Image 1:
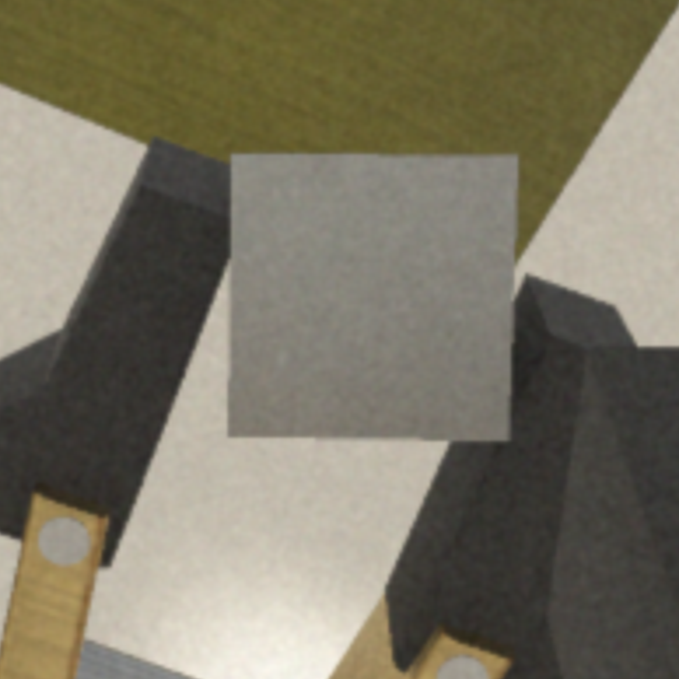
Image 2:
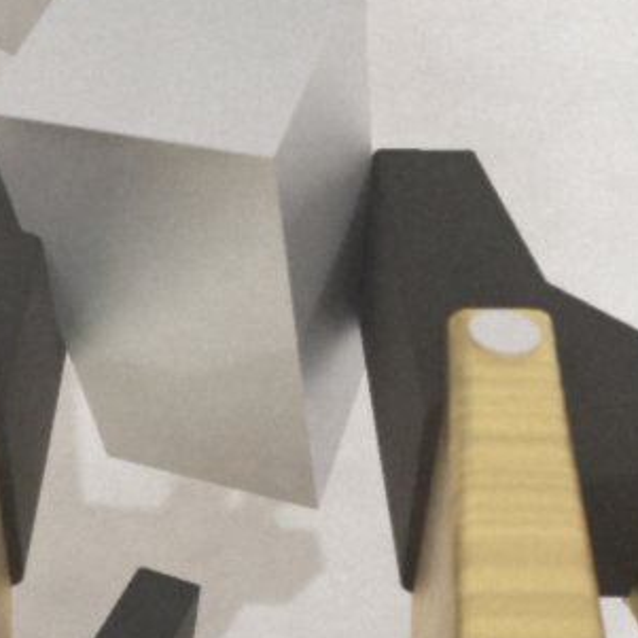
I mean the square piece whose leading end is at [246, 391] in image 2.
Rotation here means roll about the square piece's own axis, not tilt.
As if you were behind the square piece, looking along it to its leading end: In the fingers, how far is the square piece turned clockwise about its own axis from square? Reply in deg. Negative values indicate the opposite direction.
19

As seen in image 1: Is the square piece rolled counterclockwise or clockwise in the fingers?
counterclockwise

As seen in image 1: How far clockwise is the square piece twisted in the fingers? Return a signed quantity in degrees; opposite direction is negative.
-19

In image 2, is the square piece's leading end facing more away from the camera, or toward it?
away

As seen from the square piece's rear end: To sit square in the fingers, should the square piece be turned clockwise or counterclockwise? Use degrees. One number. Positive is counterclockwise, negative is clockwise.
19
